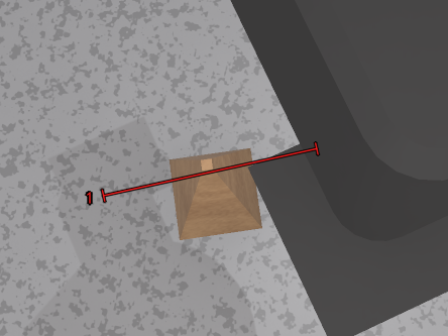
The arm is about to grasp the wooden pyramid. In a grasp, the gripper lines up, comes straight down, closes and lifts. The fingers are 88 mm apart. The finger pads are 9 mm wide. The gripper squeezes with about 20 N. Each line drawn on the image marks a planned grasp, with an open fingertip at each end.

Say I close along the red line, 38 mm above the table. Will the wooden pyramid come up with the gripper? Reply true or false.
true
